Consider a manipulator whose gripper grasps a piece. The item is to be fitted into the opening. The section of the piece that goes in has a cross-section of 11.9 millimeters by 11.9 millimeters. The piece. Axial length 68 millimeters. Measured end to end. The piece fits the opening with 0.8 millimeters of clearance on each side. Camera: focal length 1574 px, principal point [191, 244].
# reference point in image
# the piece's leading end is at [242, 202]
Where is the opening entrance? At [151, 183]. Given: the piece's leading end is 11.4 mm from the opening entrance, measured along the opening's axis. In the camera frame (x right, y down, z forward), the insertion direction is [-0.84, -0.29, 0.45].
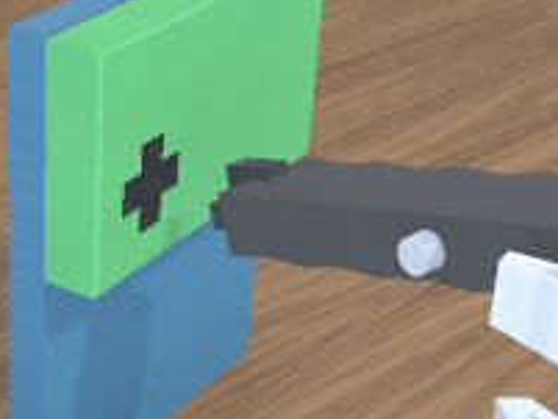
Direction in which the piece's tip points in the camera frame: [-0.62, -0.09, 0.78]
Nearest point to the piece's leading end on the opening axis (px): [222, 207]
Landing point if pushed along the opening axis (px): [172, 179]
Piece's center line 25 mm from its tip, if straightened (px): [408, 257]
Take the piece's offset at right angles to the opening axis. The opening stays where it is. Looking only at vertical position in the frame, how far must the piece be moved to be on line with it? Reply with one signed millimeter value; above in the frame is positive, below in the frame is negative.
-1.5 mm
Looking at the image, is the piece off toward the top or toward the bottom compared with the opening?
It's off toward the top of the image.
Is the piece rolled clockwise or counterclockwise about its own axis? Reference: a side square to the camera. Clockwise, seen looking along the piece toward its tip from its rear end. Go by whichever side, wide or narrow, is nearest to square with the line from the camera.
Counterclockwise
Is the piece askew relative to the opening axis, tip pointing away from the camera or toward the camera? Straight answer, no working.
Away
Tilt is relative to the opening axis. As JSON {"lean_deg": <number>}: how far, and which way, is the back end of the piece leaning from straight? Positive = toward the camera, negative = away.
{"lean_deg": 24.6}
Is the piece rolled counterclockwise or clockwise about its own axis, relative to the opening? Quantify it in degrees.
0.0 degrees
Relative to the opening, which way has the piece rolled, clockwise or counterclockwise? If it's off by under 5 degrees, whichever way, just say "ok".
ok
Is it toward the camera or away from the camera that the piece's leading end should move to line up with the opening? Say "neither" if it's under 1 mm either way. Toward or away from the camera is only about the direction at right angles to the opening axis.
Toward
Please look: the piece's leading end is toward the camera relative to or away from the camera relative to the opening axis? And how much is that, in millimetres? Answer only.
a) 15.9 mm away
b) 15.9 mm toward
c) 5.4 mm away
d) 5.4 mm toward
c
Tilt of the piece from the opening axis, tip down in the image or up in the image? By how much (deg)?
Down, 7.8 degrees
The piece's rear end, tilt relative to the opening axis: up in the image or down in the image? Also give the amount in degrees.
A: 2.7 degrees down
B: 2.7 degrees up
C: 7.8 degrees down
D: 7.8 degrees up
D
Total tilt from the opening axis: 25.8 degrees
